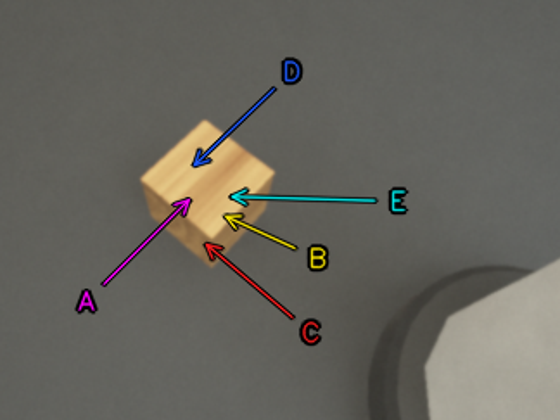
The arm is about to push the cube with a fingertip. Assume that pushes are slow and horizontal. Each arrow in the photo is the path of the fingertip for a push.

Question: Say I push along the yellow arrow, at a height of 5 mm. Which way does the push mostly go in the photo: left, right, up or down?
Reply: left

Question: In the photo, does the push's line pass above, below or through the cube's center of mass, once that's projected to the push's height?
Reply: Through it

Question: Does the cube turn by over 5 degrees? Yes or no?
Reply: No
